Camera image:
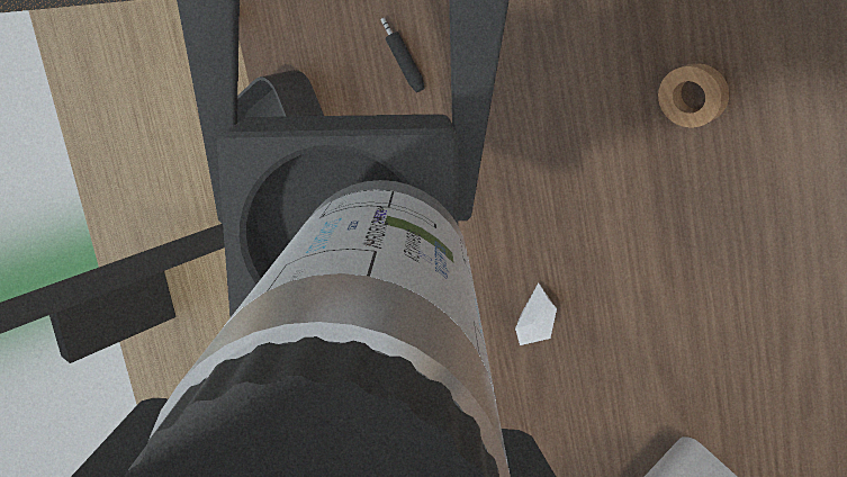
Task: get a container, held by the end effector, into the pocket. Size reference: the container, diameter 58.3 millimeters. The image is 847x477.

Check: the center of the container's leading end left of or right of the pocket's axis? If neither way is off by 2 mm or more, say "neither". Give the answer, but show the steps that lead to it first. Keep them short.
Leading end at (382, 263), pocket at (333, 237)
Gap along the axis ≈ 8.0 mm
Pushed straight in, it lands at (383, 254)
Its miss has a component of 51.9 px right
Scale that way ≈ 2.83 px/mm
Offset = 51.9 / 2.83 = 18.3 mm
So: Right
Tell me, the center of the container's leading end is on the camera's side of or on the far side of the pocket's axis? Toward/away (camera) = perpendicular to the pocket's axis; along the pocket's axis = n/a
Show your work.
Leading end at (382, 263), pocket at (333, 237)
Gap along the axis ≈ 8.0 mm
Pushed straight in, it lands at (383, 254)
Its miss has a component of 7.7 px away from the camera
Scale that way ≈ 2.68 px/mm
Offset = 7.7 / 2.68 = 2.9 mm
So: Far side
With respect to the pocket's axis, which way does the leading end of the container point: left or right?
Right
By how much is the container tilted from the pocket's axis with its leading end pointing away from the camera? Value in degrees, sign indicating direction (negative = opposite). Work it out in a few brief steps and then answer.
Leading end at (382, 263)
50 mm back along its center line: (368, 321)
If it were straight, that would be at (376, 335)
The difference has a component of 11.8 px towards the camera
At about 3.47 px/mm, that's 11.8 / 3.47 = 3.4 mm
Its rear end leans asin(3.4 / 50) = 4° that way, so its leading end points away from the camera
So: 4
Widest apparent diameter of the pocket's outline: 177 px
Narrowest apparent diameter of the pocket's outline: 167 px
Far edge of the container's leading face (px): (367, 336)
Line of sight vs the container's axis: 18°
